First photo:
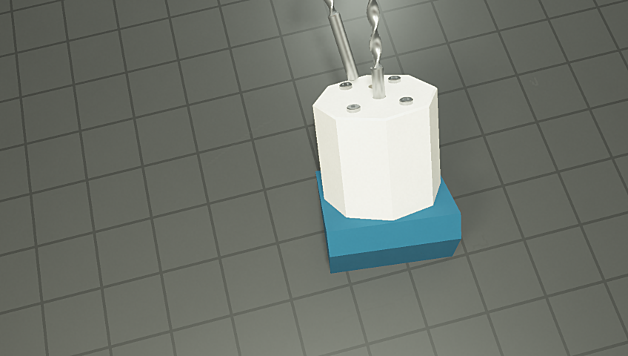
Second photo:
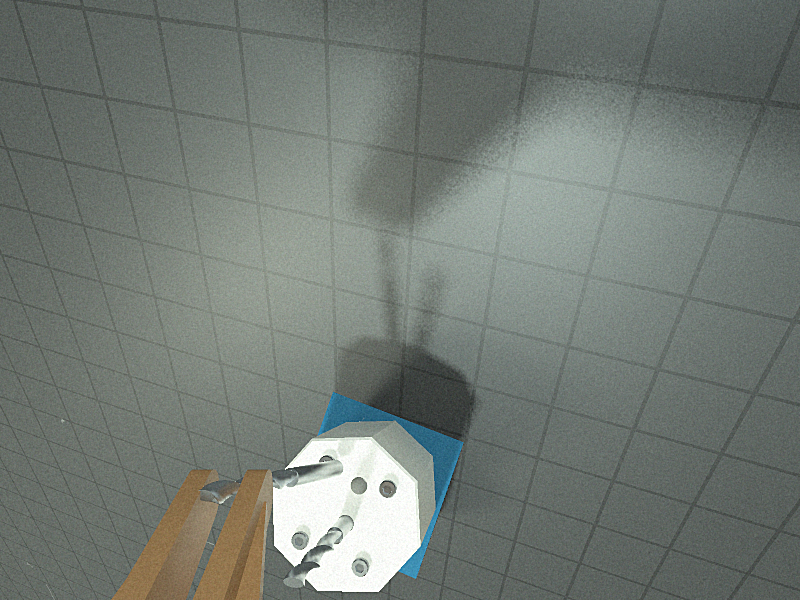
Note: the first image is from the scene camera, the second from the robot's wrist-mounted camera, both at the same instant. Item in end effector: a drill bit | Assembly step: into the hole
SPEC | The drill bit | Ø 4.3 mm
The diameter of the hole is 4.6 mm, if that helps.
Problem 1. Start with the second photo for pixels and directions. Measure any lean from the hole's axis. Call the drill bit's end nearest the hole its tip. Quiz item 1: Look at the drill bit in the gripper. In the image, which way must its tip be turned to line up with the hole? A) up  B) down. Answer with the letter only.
A
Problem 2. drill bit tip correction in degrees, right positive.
-10
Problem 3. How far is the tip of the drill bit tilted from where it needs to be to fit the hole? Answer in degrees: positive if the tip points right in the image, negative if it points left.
+10°
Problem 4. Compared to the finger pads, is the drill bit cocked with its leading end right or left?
right
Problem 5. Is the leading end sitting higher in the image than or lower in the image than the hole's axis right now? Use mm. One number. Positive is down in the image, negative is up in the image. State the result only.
-5.0
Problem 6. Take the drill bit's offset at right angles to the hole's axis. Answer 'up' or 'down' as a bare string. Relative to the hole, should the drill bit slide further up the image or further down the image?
down
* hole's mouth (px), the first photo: (374, 86)
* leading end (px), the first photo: (354, 78)
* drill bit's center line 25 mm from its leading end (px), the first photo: (333, 12)
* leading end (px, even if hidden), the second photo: (336, 467)
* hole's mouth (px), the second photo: (358, 485)
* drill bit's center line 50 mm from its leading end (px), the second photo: (220, 492)
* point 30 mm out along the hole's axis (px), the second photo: (326, 516)
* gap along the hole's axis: 2.7 mm
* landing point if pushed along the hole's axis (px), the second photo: (339, 466)
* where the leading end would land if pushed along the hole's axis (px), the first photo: (354, 86)
